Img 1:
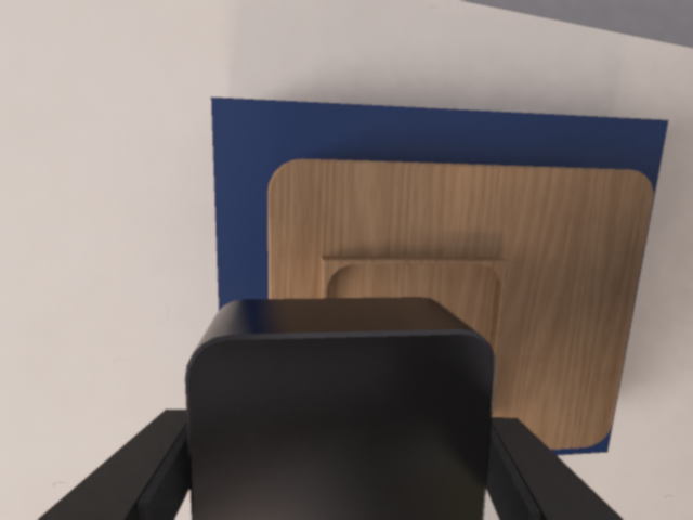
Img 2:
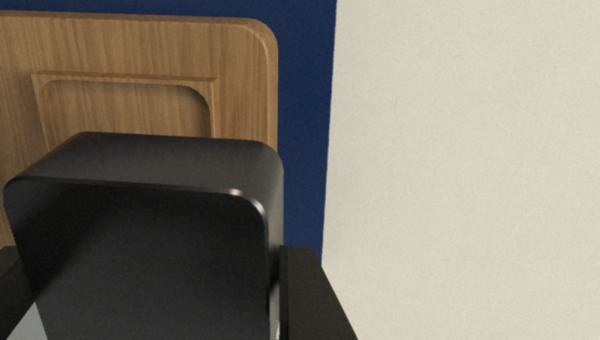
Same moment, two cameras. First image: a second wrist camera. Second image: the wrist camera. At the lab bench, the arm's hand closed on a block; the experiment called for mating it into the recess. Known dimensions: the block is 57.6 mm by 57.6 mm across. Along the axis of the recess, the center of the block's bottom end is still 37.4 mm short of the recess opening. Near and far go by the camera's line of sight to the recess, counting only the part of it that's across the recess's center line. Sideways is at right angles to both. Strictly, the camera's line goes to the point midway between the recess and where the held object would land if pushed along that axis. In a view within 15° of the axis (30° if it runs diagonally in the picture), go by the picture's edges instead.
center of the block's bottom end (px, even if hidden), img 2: (181, 230)

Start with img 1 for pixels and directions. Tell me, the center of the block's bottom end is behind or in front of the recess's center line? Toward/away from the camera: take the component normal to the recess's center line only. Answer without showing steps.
in front

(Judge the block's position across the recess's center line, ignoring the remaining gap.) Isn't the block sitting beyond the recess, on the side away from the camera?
No
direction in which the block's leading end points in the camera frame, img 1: [-0.13, -0.16, 0.98]
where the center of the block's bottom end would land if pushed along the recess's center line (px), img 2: (215, 175)

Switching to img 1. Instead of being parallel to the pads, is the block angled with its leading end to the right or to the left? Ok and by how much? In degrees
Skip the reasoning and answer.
7° left
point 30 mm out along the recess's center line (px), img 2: (88, 205)

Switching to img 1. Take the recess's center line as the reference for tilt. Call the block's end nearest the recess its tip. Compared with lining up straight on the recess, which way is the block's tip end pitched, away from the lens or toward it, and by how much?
Away from the lens, 3°
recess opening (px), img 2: (131, 165)
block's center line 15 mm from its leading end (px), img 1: (339, 445)
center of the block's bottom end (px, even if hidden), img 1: (333, 409)

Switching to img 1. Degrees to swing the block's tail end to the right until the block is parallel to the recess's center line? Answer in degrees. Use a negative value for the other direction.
-1
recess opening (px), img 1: (412, 349)
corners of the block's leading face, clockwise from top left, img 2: (63, 131), (281, 143), (281, 314), (103, 298)
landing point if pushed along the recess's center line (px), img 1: (322, 347)
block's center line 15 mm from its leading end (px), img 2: (161, 264)

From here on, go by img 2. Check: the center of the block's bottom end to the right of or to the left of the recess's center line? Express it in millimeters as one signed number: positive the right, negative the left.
24.6
